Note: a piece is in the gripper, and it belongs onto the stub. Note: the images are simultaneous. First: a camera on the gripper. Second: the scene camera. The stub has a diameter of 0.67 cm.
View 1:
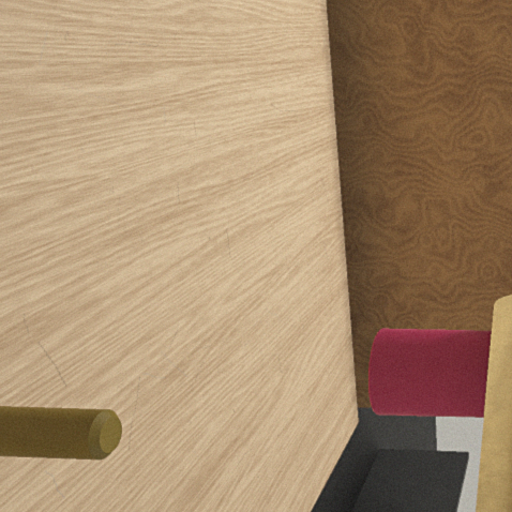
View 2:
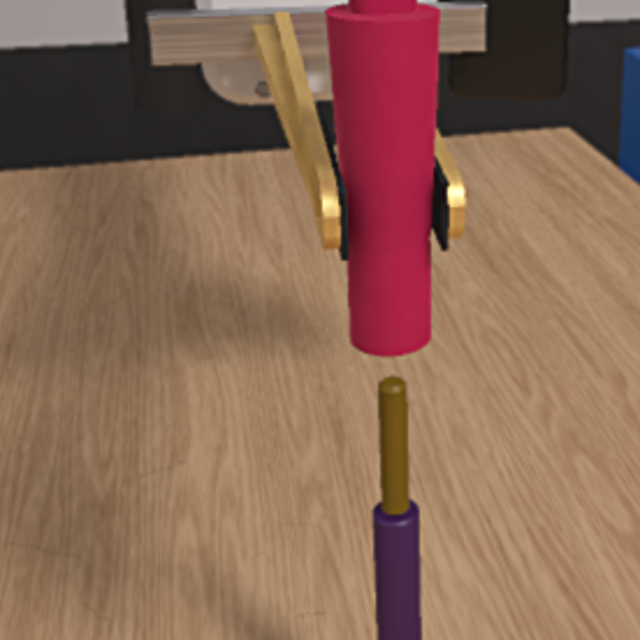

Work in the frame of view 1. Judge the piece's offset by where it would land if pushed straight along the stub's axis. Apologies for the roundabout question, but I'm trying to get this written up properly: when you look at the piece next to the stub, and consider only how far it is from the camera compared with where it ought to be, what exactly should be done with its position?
Move it closer to the camera
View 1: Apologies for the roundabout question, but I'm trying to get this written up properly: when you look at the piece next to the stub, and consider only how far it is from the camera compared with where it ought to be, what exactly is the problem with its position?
It's too far from the camera
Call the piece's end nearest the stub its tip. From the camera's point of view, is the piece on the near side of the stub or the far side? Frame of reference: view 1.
The far side.
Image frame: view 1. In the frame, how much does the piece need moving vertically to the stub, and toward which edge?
11 mm, toward the bottom edge
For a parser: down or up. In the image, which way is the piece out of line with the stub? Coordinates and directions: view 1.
up
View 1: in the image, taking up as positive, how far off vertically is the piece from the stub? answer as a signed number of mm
+11 mm
